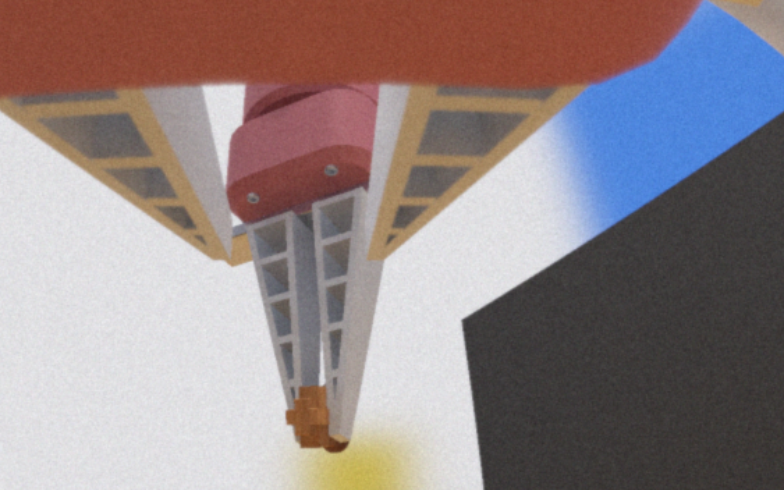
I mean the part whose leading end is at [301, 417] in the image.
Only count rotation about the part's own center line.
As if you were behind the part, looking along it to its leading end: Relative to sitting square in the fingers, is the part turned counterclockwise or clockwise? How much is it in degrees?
8° counterclockwise

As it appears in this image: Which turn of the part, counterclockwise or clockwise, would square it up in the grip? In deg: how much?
8° counterclockwise

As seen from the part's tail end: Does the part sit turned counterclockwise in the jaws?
Yes
